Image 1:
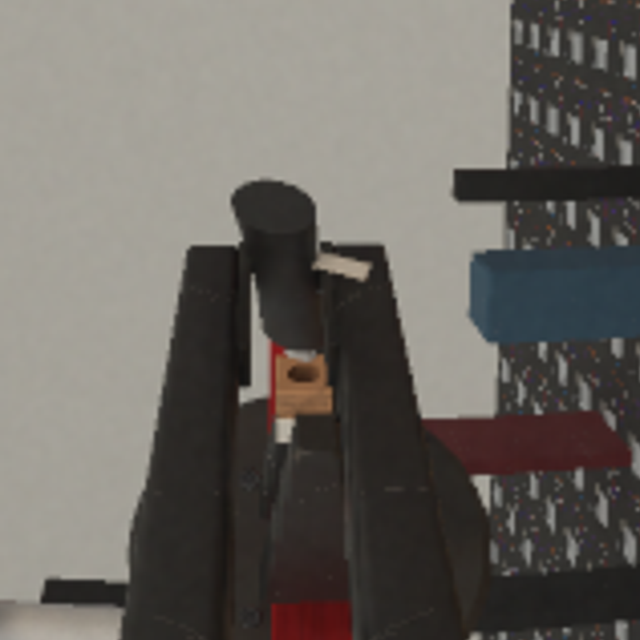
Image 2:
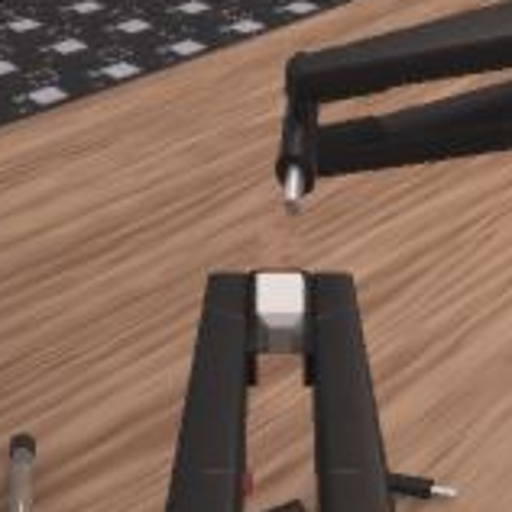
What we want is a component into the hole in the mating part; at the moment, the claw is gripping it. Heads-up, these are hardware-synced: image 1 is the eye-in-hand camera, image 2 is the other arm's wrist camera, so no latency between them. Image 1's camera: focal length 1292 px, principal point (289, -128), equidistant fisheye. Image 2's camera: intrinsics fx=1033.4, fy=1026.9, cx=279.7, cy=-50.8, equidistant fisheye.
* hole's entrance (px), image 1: (303, 373)
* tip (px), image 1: (300, 353)
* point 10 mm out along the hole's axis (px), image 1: (304, 346)
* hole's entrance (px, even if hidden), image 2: (280, 249)
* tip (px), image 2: (291, 207)
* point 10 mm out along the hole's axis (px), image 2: (280, 216)
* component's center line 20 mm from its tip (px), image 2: (298, 145)
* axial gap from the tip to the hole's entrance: 12.1 mm
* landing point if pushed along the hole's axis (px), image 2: (292, 246)
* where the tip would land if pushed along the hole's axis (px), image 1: (300, 384)

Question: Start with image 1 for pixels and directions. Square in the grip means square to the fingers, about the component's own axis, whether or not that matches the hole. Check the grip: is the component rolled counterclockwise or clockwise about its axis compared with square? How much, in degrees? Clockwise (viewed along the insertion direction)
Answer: Hard to tell from this view: somewhere between 32° clockwise and 1° counterclockwise. I'd look again from closer, or from another side.

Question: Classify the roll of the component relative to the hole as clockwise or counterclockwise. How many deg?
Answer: Can't tell exactly from this view: probably between 40° clockwise and 7° clockwise. I'd look again from closer, or from another side.

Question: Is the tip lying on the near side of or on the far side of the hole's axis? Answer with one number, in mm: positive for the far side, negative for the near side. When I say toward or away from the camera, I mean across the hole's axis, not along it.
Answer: -2.1

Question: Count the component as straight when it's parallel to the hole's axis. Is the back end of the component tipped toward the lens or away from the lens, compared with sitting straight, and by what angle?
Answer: Toward the lens, 5°

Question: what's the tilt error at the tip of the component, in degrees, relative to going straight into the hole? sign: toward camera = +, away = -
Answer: -5°

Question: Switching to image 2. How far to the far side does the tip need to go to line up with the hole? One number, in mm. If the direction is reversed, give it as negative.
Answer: 0.5

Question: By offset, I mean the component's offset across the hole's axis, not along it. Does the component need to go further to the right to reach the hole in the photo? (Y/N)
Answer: N

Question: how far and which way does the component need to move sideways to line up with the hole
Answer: 2.1 mm left
